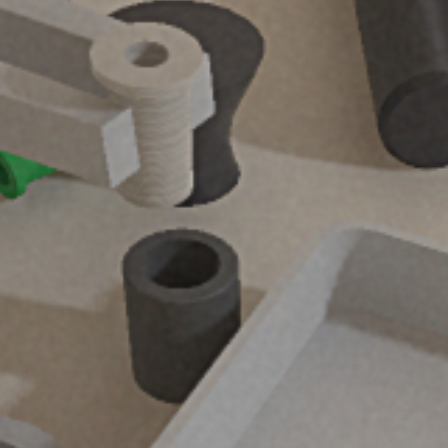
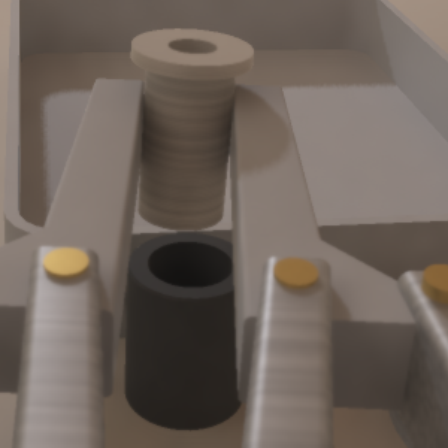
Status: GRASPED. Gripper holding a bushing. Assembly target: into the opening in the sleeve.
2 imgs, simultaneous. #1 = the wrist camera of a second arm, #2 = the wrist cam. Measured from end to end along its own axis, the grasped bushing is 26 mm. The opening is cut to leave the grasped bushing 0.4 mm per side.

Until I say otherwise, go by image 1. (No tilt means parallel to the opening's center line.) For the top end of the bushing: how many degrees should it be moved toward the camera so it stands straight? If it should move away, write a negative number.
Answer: -3°
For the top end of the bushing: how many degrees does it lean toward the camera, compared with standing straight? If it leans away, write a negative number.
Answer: +3°
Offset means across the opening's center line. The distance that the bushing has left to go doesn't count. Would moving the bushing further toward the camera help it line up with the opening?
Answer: Yes
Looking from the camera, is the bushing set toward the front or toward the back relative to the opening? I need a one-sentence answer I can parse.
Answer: It is set toward the back.
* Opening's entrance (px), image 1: (180, 263)
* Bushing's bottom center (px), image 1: (154, 183)
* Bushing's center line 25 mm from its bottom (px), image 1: (147, 59)
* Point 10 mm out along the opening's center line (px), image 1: (177, 217)
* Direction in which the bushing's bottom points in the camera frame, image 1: [-0.11, 0.65, 0.75]
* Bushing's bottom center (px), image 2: (180, 210)
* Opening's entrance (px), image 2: (190, 263)
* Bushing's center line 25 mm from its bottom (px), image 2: (192, 52)
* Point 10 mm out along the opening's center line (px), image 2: (193, 209)
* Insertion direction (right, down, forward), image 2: [-0.04, 0.93, 0.38]
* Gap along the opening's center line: 13.0 mm
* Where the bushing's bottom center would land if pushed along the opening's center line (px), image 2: (177, 284)
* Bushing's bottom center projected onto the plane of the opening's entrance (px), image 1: (159, 244)
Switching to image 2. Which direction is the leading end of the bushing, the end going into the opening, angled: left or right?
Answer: left
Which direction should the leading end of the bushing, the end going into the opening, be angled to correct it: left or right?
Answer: right
